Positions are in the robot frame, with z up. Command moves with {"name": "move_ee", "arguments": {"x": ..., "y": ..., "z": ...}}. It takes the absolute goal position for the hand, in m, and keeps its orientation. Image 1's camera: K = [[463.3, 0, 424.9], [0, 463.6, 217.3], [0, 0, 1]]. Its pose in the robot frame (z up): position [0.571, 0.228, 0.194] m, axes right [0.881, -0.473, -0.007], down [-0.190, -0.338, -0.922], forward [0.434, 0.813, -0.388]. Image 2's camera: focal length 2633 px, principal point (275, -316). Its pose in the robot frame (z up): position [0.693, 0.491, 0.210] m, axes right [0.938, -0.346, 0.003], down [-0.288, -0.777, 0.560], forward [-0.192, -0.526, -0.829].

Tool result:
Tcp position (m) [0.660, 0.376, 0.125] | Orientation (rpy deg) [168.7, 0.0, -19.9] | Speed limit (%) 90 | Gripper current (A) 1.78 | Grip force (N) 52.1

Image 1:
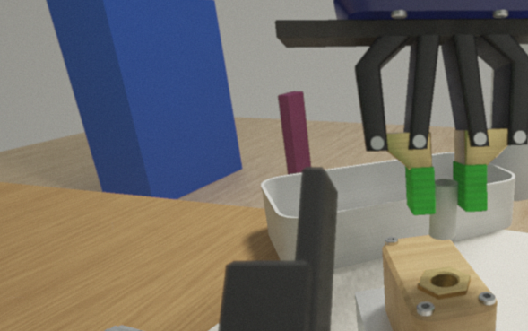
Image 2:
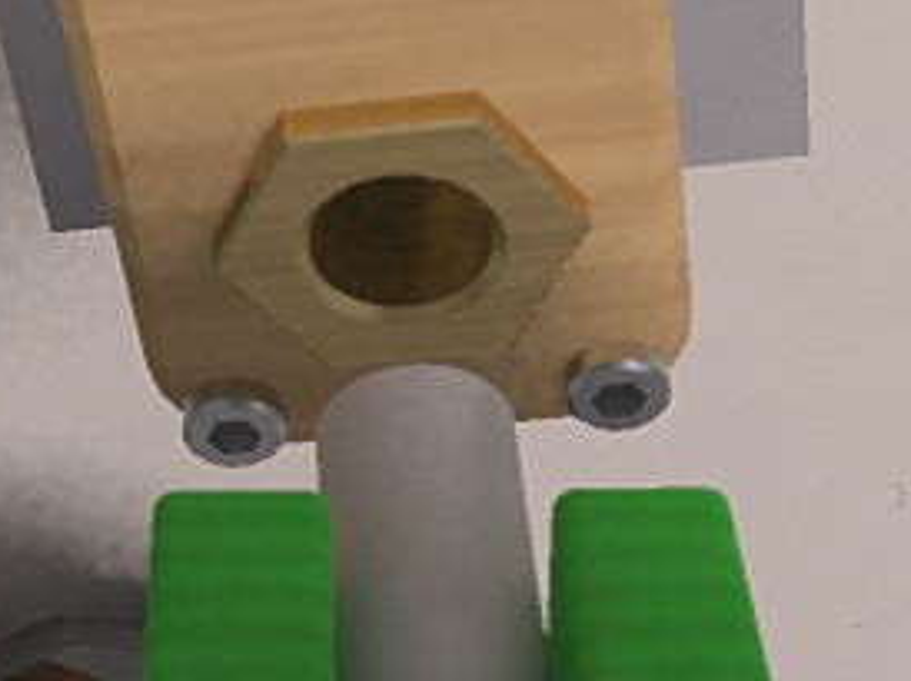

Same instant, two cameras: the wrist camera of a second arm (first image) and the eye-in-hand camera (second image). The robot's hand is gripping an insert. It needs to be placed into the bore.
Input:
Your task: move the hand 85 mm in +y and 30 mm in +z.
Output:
{"name": "move_ee", "arguments": {"x": 0.660, "y": 0.461, "z": 0.155}}
